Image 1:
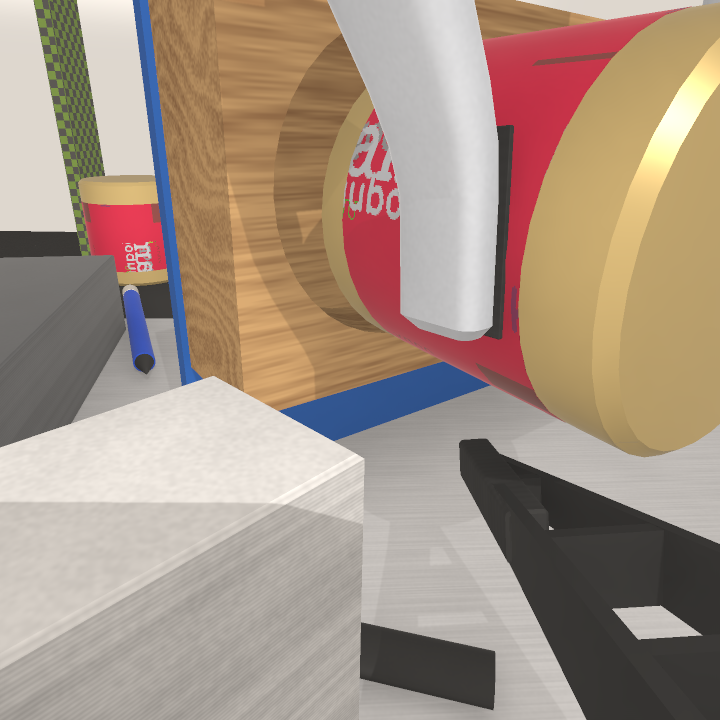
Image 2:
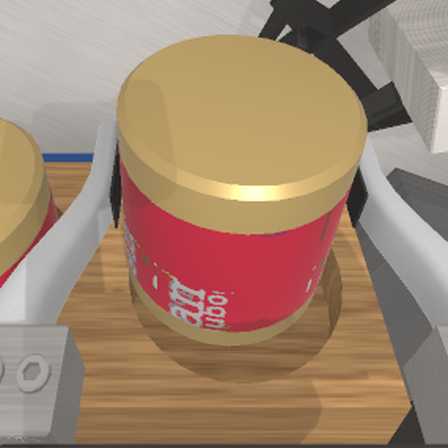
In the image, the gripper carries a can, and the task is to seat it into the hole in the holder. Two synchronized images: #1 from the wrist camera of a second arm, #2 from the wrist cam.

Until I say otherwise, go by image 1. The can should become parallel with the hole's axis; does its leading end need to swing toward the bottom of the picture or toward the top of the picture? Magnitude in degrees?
0°

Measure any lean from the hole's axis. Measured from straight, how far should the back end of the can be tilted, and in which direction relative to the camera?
2°, away from the camera

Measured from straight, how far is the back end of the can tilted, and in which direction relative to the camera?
2°, toward the camera

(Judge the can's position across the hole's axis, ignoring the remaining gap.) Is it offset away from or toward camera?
Away

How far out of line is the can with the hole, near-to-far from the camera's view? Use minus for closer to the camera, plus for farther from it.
+4.3 mm

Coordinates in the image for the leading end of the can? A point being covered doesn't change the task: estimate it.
(435, 204)

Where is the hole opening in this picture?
(409, 188)

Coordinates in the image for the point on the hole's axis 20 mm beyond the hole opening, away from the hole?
(476, 198)

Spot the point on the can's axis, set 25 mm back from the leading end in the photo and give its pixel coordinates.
(524, 220)

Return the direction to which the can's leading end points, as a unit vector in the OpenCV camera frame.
[-0.55, -0.34, 0.76]

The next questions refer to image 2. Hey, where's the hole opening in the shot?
(234, 267)

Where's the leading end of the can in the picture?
(222, 250)

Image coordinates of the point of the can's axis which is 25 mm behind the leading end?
(228, 199)

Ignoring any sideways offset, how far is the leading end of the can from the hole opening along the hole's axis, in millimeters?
4.5 mm

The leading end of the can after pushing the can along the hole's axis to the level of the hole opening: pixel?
(221, 258)

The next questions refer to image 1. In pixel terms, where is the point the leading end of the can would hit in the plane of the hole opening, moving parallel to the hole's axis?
(421, 202)

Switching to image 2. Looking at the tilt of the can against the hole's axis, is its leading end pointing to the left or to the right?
left

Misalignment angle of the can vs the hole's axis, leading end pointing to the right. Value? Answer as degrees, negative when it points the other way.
-2
